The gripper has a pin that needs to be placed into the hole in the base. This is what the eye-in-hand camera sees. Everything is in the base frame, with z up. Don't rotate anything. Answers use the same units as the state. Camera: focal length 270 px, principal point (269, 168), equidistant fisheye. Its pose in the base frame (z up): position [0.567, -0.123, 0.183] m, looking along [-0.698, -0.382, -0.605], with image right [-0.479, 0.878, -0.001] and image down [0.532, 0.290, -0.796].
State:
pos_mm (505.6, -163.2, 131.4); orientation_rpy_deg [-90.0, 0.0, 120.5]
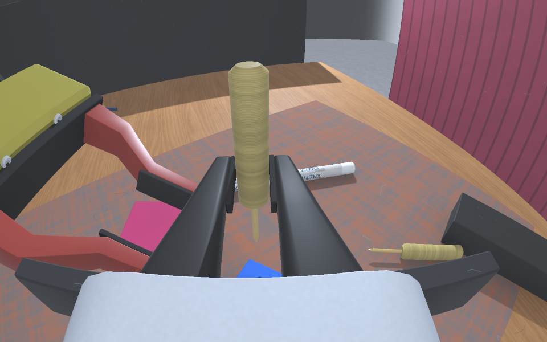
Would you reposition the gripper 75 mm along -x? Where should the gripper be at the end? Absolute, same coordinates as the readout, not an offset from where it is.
(430.6, -163.2, 131.4)
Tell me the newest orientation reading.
[-90.0, 0.0, 120.5]
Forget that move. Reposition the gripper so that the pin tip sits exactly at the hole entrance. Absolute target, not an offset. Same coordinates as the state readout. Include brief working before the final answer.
Now at (505.6, -163.2, 131.4)
Move by (1.8, 1.7, -27.1)
x: 505.6 + 1.8 = 507.4
y: -163.2 + 1.7 = -161.5
z: 131.4 - 27.1 = 104.3
Answer: (507.4, -161.5, 104.3)
